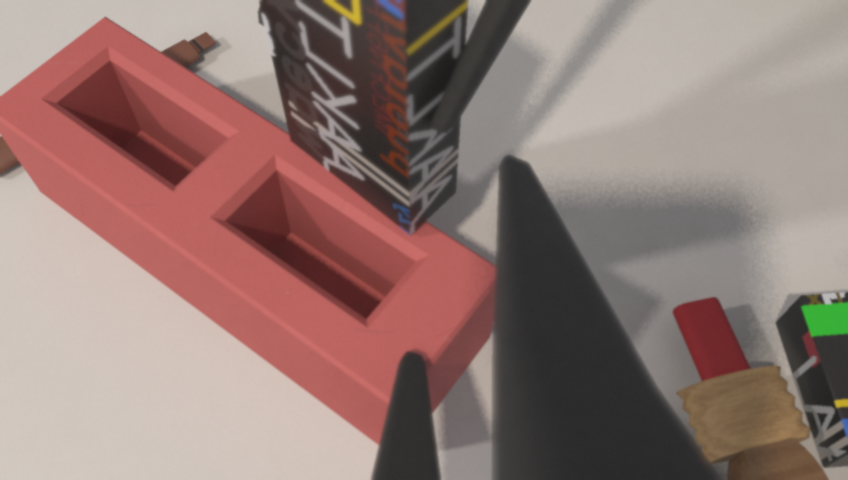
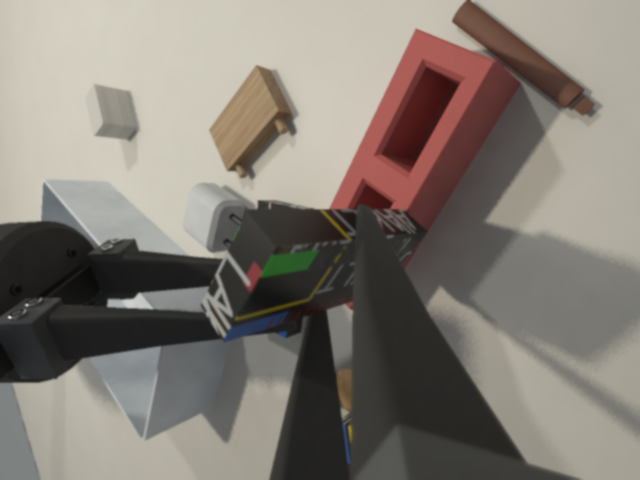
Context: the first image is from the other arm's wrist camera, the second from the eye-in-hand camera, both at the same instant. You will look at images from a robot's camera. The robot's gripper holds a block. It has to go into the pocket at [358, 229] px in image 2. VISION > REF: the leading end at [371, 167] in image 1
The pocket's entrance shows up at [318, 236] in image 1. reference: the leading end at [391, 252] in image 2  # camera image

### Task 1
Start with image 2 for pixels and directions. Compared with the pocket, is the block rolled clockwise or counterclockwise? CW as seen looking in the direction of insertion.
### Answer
clockwise
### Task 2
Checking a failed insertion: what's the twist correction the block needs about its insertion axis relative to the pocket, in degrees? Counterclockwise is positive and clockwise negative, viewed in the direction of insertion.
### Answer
6°
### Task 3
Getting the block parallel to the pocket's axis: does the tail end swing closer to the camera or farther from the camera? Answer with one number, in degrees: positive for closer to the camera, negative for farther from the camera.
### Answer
0
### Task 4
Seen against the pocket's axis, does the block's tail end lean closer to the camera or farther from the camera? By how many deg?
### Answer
0°
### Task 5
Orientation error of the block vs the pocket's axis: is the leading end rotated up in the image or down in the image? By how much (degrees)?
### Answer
down, 1°
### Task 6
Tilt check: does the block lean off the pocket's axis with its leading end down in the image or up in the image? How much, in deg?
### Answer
down, 1°
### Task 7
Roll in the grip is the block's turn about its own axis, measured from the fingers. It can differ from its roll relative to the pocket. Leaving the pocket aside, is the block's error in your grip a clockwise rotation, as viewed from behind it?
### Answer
Yes
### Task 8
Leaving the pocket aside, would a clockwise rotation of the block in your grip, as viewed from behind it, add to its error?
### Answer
Yes
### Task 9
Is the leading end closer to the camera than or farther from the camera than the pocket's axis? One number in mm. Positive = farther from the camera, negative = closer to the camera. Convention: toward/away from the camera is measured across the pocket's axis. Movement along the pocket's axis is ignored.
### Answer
-15
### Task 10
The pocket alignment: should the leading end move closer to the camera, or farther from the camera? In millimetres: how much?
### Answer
farther, 15 mm
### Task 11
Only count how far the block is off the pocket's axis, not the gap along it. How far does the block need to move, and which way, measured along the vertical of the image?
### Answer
12 mm toward the top
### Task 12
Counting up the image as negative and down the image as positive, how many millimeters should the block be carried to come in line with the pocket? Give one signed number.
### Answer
-12 mm
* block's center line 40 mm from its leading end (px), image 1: [359, 28]
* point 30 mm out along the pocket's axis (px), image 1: [303, 145]
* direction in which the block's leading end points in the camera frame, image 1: [0.00, 0.51, 0.86]
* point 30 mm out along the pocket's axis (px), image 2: [313, 234]
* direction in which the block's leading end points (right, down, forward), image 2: [0.64, -0.06, 0.77]
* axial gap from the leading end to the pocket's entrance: 1 mm
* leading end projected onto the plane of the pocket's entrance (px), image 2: [391, 252]
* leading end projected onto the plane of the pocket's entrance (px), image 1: [371, 169]
